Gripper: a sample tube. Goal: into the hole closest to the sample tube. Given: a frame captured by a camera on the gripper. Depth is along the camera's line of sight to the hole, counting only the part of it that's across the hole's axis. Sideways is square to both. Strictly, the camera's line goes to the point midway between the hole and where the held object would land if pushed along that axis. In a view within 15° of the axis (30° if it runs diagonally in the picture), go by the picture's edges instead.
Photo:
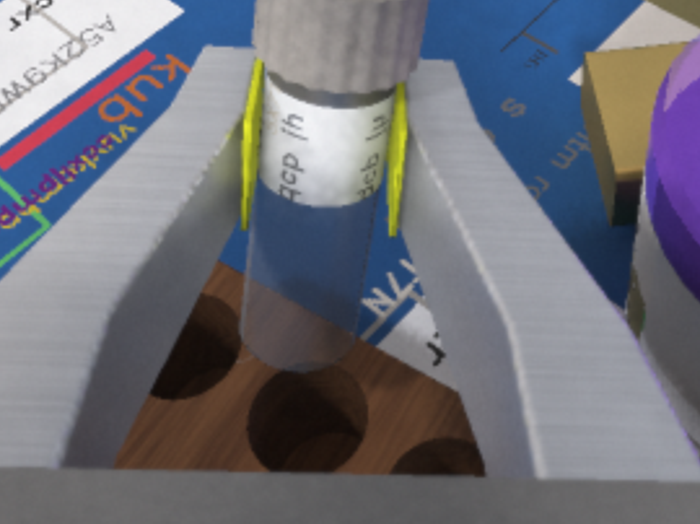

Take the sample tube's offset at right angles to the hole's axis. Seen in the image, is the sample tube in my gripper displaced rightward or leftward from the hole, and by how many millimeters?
Rightward, 2.6 mm
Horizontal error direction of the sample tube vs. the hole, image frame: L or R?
R
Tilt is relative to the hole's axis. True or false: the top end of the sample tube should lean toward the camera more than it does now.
True
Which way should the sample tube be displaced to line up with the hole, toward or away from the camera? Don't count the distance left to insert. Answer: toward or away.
toward
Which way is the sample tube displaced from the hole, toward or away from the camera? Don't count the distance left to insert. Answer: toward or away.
away
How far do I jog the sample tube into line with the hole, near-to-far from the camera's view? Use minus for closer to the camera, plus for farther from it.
-7.3 mm
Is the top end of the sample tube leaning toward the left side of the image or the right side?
Right side
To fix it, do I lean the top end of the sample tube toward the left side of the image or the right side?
Left side
